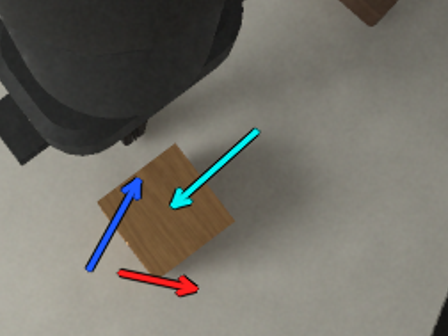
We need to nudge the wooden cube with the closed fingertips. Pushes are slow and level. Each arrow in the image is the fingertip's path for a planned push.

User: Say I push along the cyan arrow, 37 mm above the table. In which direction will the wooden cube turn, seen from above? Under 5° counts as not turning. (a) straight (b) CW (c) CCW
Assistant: a
